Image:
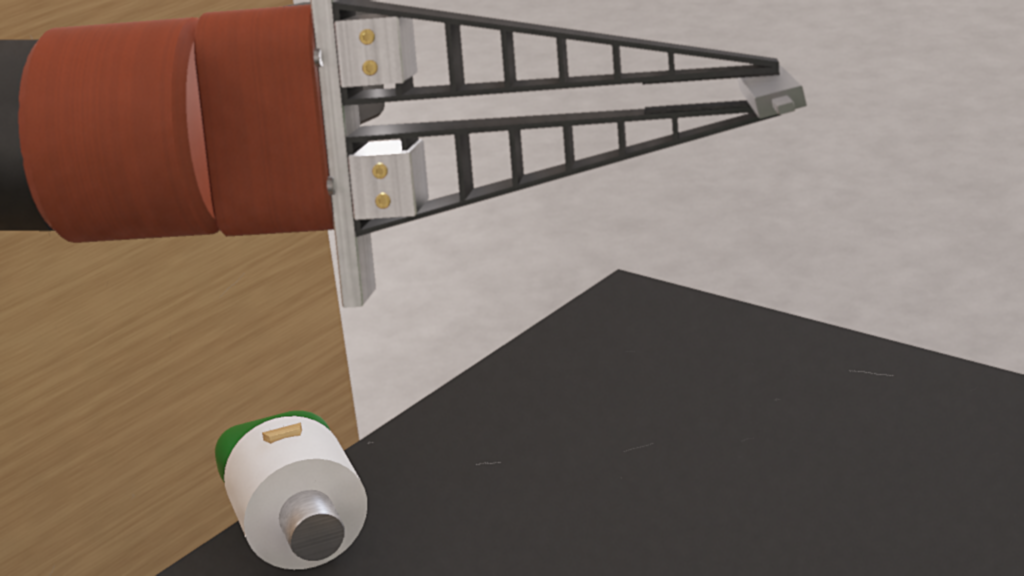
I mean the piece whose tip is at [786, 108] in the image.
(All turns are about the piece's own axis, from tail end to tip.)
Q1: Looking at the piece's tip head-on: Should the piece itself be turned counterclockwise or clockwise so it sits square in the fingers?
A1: clockwise
